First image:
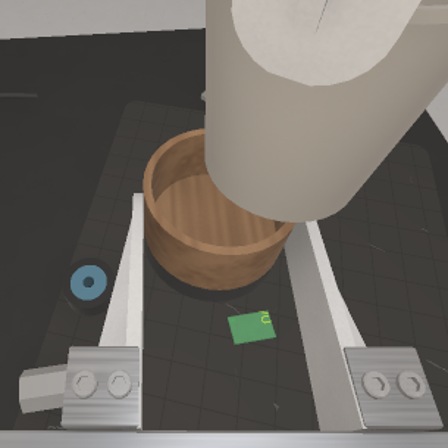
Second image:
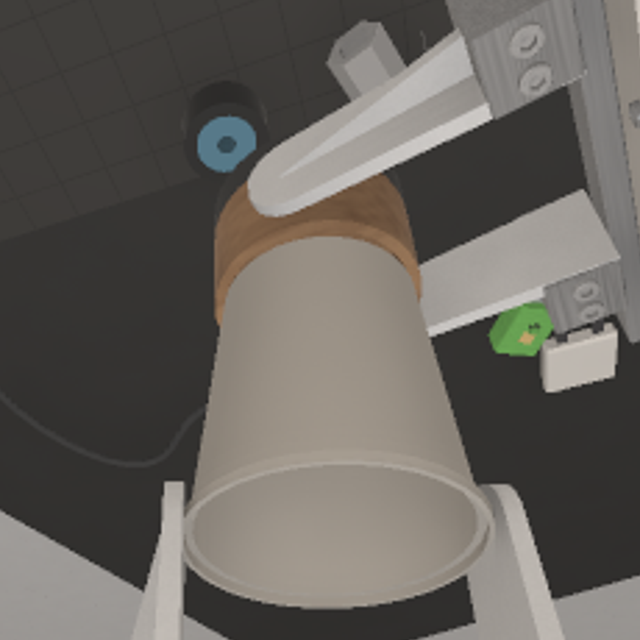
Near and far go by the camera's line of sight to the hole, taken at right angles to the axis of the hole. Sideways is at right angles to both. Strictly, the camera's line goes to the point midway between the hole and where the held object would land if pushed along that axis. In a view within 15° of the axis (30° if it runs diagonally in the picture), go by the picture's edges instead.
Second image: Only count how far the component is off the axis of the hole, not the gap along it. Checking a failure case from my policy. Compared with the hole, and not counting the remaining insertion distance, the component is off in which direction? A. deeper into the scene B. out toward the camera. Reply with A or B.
B
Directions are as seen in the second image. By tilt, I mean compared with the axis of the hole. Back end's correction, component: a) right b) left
a
